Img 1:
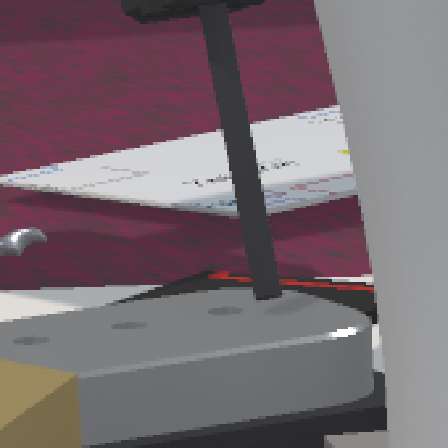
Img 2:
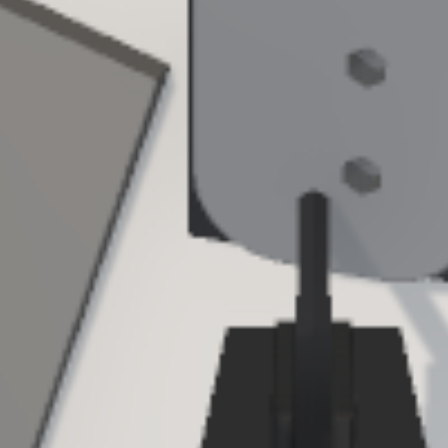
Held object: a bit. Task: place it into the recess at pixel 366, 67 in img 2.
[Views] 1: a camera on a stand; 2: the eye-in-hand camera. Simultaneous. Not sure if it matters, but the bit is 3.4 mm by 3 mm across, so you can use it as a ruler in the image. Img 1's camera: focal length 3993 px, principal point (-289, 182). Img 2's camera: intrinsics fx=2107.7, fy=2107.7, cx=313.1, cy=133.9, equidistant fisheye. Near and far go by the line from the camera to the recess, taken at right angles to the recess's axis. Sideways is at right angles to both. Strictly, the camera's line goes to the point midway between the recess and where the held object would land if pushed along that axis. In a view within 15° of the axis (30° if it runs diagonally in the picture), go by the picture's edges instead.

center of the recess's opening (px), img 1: (129, 325)
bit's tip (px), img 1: (269, 298)
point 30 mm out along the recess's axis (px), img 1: (113, 47)
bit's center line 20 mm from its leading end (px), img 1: (233, 115)
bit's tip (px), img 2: (313, 203)
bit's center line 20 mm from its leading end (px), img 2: (313, 312)
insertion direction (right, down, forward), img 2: [0.29, -0.43, 0.86]
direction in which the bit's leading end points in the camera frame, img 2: [0.00, -0.45, 0.89]
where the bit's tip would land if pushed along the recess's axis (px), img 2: (318, 196)
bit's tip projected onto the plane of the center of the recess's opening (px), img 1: (269, 313)
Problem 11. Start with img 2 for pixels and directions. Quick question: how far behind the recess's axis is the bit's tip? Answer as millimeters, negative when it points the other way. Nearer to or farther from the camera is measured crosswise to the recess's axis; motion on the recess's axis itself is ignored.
14.9
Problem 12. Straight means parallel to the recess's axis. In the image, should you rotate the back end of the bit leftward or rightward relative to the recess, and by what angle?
Leftward, 15°
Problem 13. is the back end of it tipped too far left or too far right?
right
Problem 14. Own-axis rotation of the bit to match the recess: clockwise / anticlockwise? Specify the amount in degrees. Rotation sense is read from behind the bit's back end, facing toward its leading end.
Can't tell exactly from this view: somewhere between 25° clockwise and 4° anticlockwise. I'd look again from closer, or from another side.
